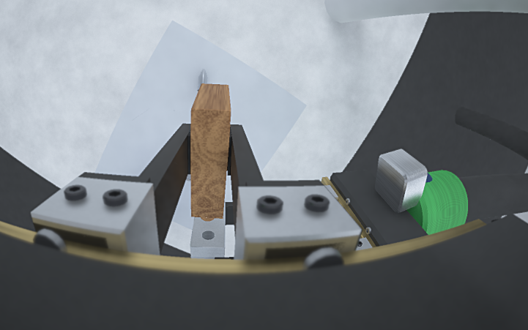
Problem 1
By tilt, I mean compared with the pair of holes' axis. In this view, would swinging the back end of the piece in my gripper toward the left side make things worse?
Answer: No

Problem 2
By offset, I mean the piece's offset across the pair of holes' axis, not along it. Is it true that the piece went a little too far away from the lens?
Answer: No

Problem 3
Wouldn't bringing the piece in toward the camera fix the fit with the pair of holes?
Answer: No

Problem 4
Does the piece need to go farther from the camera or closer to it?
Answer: Farther from the camera, by 7 mm.
